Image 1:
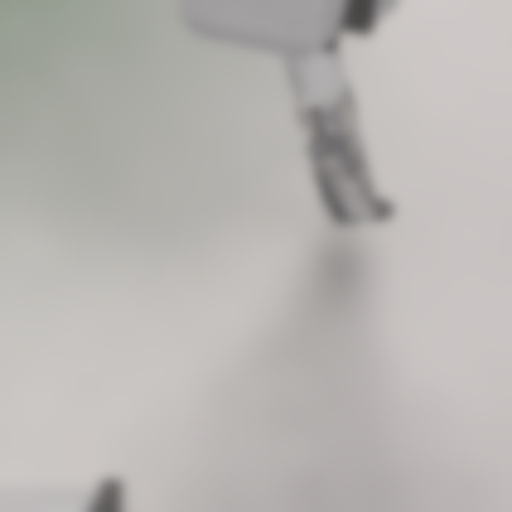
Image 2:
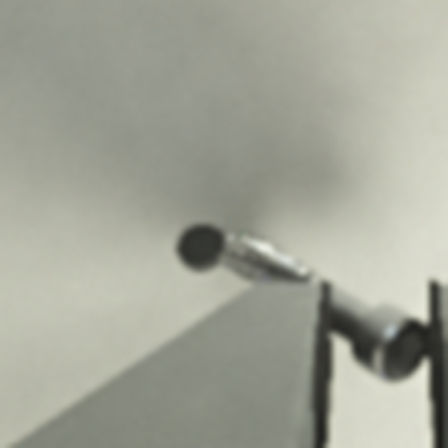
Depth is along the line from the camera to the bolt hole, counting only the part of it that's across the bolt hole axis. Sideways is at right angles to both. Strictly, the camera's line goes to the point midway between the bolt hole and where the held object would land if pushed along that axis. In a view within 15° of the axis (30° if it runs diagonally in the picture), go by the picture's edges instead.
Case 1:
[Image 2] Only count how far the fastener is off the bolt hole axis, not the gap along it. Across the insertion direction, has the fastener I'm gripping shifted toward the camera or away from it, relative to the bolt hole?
It has shifted away from the camera.
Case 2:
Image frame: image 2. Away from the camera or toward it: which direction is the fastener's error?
Away from the camera.
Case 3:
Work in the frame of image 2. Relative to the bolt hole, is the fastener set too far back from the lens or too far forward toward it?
Too far back from the lens, 1.0 mm.
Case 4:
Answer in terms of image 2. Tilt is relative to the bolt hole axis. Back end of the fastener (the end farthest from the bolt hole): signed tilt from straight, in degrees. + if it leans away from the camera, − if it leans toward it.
17°
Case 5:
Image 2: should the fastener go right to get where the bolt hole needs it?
no
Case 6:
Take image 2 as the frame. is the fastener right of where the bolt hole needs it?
yes
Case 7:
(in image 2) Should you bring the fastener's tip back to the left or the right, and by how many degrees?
The right, 20°
